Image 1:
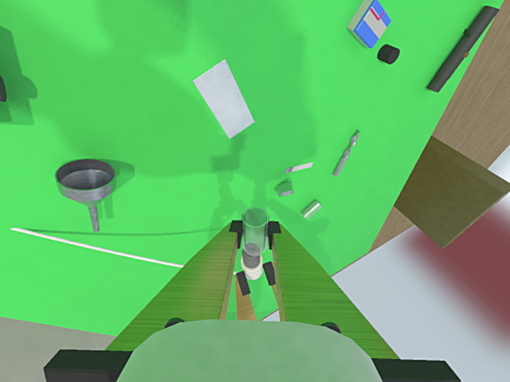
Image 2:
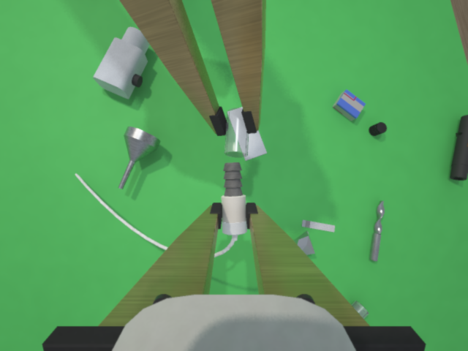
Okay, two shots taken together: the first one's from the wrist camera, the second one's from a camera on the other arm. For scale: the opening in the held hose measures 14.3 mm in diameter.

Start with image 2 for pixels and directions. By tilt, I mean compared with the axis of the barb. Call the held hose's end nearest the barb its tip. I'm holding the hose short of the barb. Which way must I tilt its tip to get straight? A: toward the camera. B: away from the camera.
B
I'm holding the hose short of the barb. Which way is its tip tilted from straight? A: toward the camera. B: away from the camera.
A
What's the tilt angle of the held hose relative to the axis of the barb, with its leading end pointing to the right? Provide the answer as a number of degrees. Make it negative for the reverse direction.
-5.2
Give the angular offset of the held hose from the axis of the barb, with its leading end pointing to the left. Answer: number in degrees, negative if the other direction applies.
5.2
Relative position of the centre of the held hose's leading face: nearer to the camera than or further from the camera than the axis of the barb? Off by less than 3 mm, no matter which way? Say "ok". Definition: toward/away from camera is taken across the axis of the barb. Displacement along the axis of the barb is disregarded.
ok
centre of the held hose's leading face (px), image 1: x=254, y=245
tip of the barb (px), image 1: x=250, y=249
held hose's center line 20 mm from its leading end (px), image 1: x=255, y=228
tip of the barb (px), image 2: x=232, y=162
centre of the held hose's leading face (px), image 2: x=236, y=154
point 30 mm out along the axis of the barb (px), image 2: x=230, y=121
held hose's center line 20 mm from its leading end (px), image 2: x=237, y=128
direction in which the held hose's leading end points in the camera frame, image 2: [-0.06, 0.98, -0.16]
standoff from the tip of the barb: 5.8 mm
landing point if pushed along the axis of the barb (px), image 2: x=236, y=162
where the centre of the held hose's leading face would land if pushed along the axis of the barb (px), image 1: x=254, y=248
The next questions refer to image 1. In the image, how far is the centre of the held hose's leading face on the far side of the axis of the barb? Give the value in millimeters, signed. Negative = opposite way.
0.7
